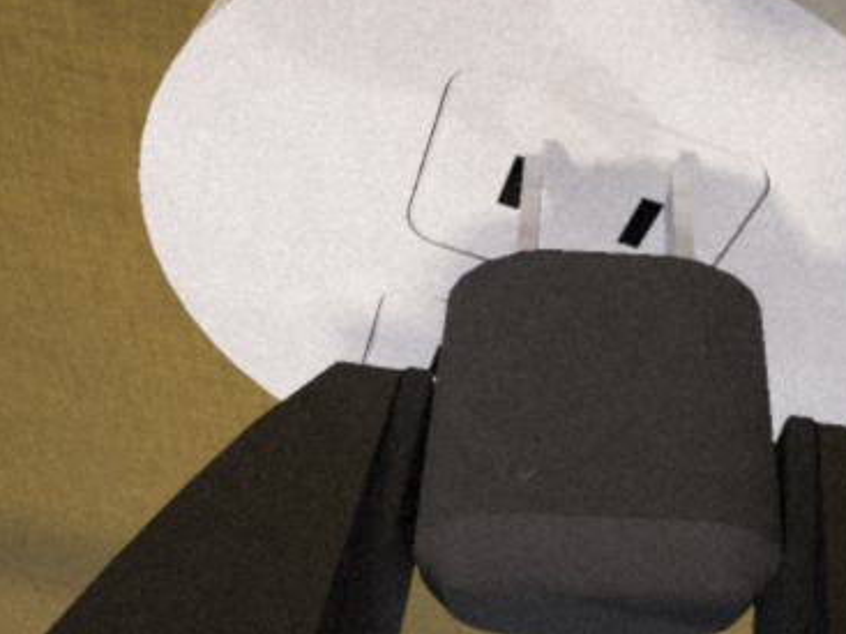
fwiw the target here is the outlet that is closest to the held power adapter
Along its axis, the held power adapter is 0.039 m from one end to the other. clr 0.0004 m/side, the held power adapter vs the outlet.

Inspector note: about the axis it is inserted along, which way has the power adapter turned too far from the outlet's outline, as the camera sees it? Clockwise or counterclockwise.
counterclockwise

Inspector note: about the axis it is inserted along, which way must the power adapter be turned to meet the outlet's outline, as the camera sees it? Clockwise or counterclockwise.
clockwise

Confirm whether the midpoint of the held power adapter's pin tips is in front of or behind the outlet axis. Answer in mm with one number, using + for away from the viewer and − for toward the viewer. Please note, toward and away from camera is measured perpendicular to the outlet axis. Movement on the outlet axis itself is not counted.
-7

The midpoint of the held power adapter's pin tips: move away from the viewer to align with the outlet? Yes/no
Yes

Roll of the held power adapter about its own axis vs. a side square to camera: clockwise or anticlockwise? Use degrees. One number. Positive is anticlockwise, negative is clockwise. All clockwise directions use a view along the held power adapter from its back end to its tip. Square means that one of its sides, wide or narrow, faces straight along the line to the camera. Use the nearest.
-3

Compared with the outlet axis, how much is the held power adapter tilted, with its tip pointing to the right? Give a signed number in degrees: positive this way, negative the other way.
-5

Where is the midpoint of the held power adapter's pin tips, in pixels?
[605, 179]

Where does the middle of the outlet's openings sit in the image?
[579, 203]

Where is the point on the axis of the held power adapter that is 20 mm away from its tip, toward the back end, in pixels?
[601, 367]

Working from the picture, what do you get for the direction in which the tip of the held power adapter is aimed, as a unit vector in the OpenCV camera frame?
[0.03, -0.77, 0.63]

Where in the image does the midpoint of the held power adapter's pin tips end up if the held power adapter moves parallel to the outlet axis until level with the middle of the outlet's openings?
[608, 154]

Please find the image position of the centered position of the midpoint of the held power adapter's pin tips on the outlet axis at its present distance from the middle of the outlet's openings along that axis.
[575, 227]

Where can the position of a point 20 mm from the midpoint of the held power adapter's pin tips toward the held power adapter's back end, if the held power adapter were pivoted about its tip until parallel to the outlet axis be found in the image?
[579, 362]
